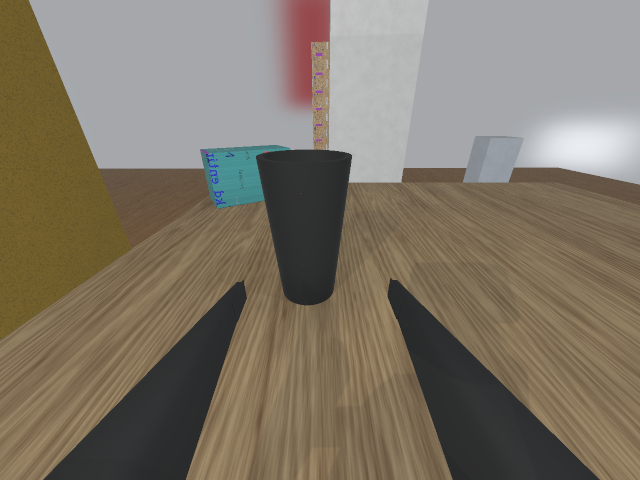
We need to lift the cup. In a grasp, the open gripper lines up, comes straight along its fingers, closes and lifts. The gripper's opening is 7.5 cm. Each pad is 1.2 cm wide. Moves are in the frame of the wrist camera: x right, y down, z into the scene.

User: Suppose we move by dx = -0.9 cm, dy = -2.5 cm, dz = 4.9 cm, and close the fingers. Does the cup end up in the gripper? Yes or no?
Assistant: No
